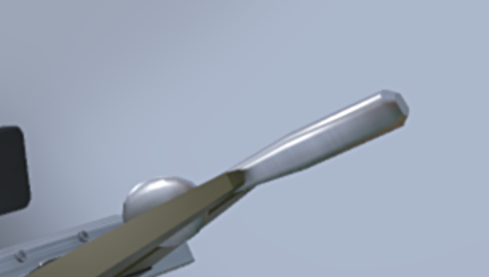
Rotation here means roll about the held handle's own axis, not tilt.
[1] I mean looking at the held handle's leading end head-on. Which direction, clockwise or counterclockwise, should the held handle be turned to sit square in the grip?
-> Clockwise
